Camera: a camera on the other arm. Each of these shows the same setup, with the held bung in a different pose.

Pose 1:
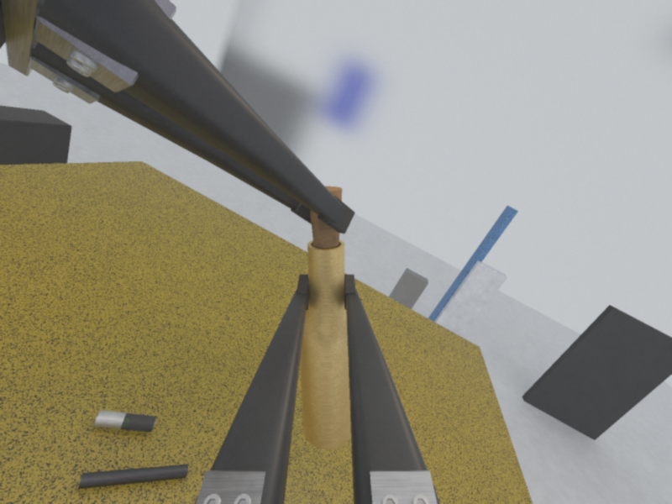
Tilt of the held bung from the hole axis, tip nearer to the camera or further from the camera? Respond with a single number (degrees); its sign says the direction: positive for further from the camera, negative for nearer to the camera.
0

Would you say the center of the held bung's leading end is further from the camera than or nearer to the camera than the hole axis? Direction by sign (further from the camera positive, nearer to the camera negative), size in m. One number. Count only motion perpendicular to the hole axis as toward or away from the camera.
0.0000

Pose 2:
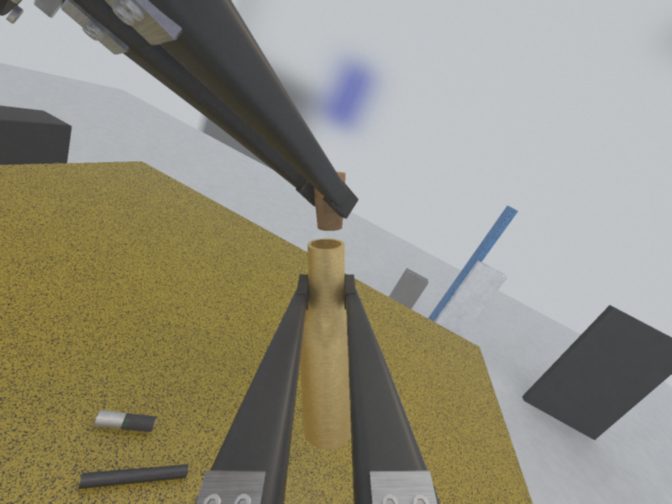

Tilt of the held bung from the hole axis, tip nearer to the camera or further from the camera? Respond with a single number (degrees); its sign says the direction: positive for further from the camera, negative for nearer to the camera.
0

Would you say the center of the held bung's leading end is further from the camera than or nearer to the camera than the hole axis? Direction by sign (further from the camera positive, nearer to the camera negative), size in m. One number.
0.0071

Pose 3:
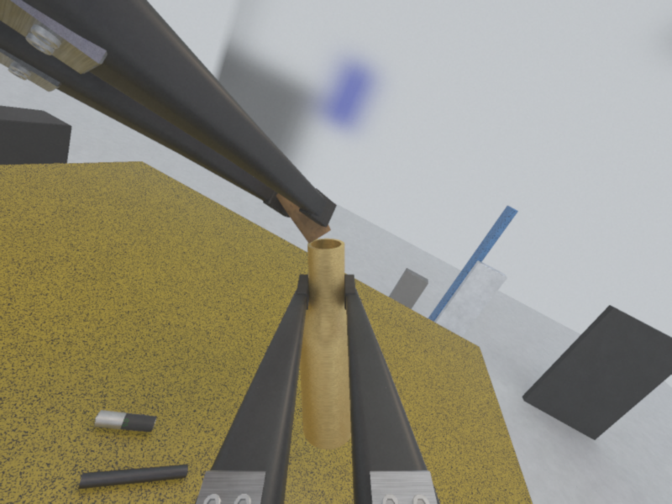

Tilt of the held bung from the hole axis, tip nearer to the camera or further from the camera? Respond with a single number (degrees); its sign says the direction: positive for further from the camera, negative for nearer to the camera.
-14

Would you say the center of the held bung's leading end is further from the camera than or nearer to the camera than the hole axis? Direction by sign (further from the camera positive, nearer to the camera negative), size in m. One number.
-0.0028

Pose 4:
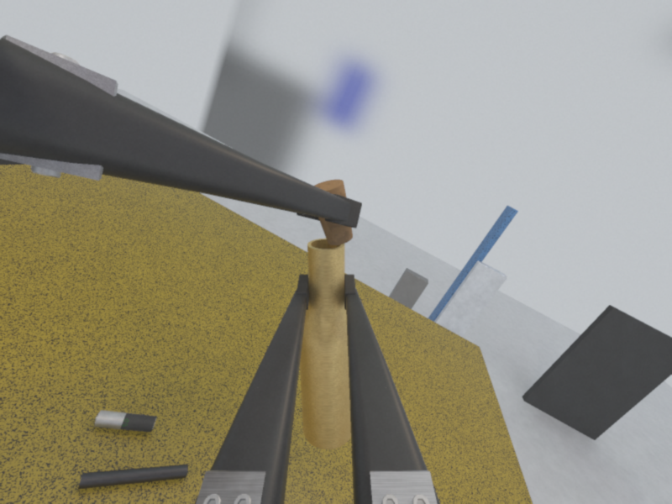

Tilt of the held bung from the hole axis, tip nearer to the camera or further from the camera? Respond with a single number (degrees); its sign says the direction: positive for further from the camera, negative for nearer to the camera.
8

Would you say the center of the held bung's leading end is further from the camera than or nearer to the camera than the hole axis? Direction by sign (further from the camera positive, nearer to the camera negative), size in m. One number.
-0.0026

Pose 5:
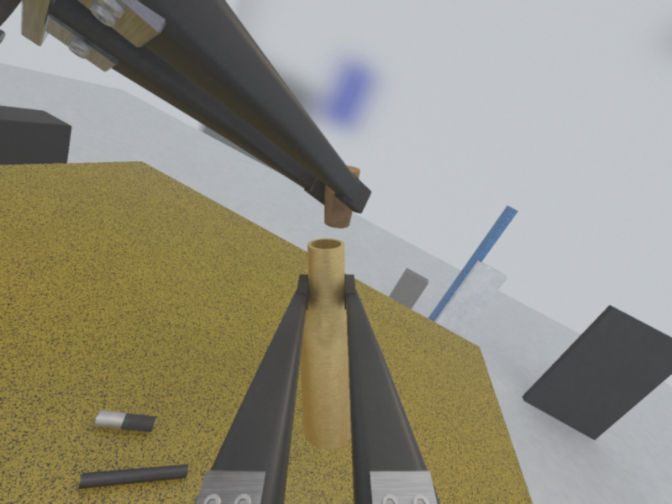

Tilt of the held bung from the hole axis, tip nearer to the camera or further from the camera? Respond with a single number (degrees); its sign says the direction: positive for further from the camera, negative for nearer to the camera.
6

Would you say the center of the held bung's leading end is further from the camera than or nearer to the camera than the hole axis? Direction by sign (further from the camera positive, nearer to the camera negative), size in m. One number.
0.0024

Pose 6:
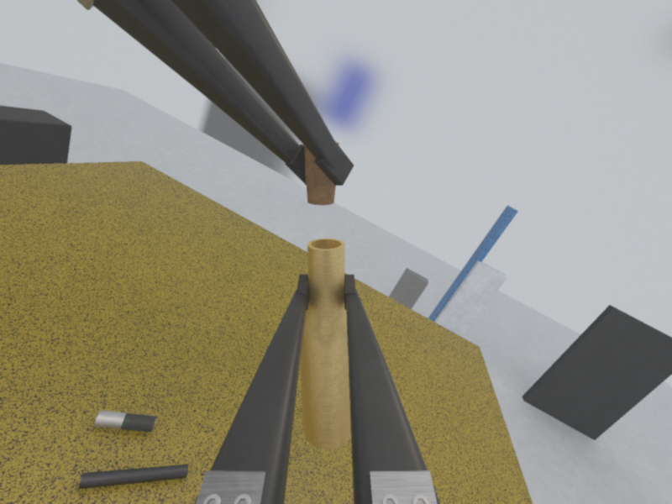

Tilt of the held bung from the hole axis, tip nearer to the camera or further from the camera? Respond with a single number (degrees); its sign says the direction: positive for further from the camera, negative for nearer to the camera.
1

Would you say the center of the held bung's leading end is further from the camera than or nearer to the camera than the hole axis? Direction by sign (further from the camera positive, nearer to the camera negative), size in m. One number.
0.0012

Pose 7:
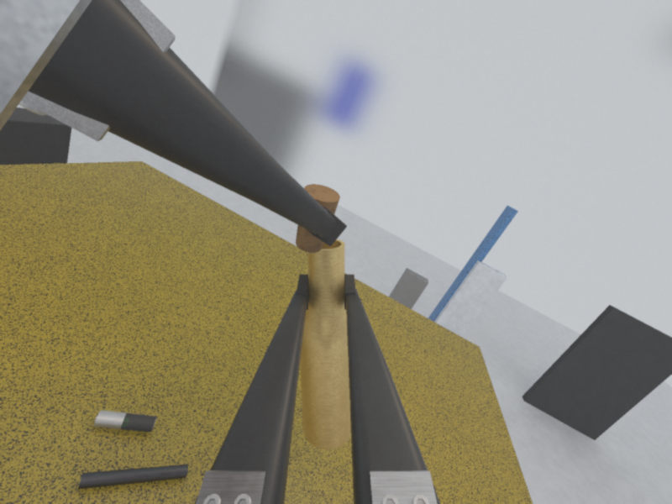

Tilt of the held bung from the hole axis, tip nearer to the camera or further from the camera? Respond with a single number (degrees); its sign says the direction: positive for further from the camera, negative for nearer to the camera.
16

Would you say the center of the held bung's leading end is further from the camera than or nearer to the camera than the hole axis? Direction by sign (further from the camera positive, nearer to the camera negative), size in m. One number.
-0.0086

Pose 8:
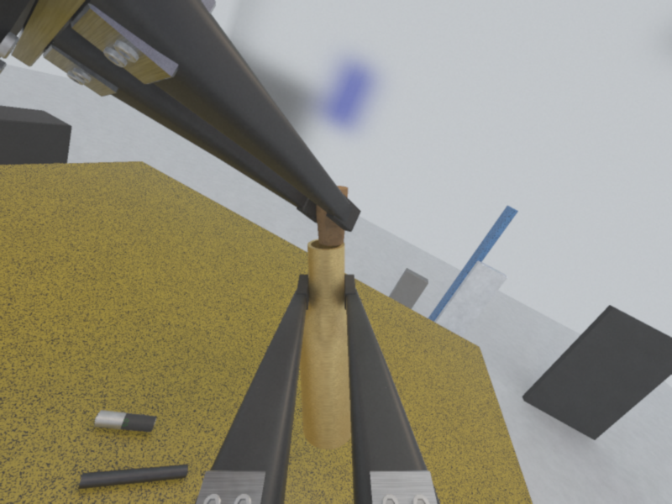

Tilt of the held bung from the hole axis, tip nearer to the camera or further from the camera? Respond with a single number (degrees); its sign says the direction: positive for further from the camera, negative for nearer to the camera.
-1

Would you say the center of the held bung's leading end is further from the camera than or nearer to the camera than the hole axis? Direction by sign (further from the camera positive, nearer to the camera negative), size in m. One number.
0.0024
